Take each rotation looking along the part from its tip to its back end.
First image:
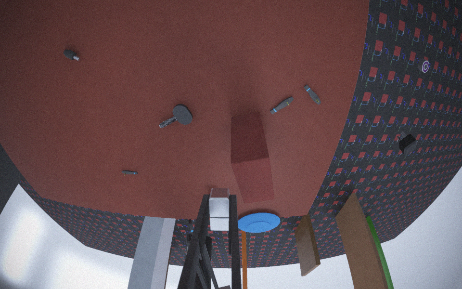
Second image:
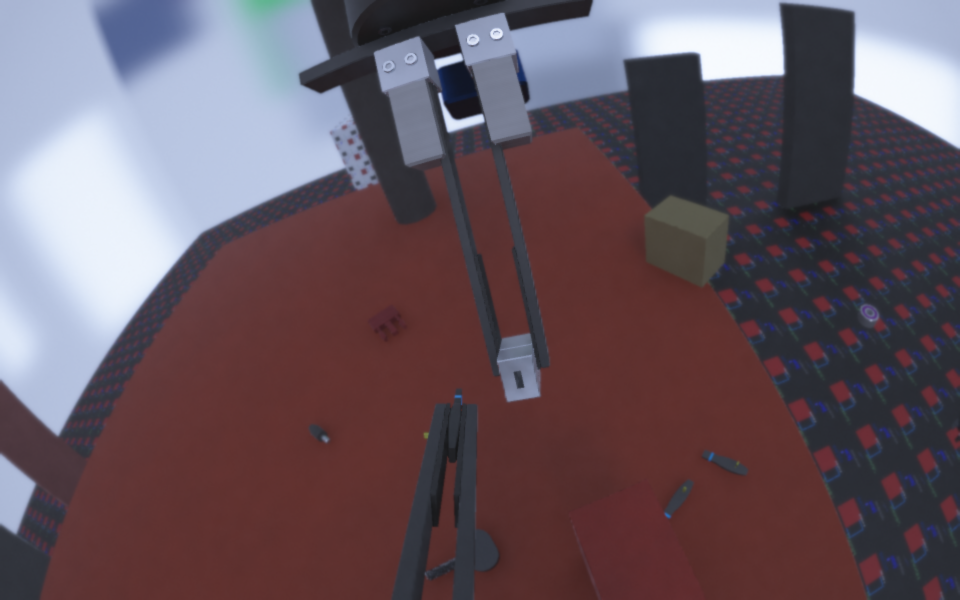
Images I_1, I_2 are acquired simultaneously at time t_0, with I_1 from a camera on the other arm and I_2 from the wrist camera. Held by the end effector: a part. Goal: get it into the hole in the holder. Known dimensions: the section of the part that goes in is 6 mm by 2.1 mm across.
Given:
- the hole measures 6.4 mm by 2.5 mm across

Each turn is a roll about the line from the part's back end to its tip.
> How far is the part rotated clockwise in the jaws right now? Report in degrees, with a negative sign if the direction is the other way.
0
